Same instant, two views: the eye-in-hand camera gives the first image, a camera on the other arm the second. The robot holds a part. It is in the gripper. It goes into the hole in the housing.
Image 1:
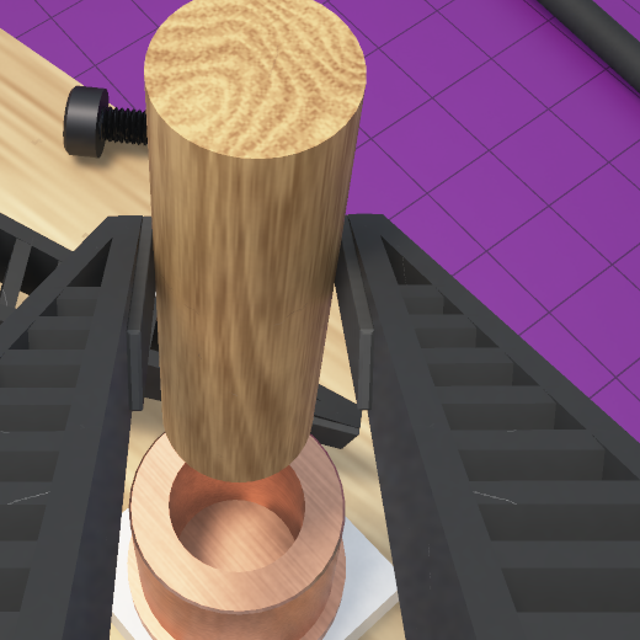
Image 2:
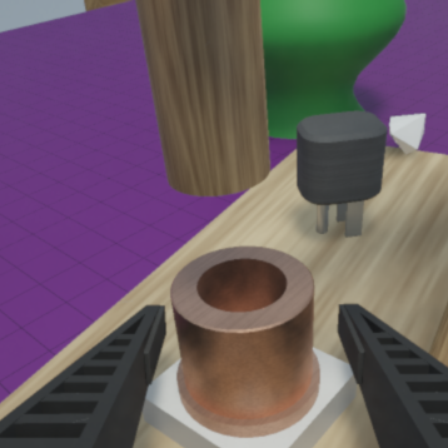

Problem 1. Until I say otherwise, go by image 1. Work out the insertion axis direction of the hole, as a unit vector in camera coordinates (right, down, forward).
[0.03, 0.55, 0.84]

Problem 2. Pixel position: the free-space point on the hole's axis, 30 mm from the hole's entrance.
(237, 427)

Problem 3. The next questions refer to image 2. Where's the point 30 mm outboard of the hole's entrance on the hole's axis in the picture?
(233, 163)

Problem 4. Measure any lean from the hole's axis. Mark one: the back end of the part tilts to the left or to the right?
left

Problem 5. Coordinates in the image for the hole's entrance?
(241, 283)

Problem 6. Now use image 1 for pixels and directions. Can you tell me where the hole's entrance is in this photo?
(236, 504)

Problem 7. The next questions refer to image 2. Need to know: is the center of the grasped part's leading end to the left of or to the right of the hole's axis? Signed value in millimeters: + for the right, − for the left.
-3.0

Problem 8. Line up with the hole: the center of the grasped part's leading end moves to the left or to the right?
right

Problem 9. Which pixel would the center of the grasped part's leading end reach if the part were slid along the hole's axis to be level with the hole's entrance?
(228, 285)

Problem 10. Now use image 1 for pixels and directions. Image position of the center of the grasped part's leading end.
(237, 411)

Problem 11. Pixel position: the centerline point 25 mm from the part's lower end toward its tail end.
(241, 323)

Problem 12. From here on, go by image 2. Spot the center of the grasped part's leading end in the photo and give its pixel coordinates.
(218, 172)

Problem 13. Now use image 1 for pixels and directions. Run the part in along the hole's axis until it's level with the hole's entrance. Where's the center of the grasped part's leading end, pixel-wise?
(236, 485)

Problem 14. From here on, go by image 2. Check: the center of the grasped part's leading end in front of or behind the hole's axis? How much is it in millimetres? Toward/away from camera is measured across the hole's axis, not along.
in front, 0.3 mm
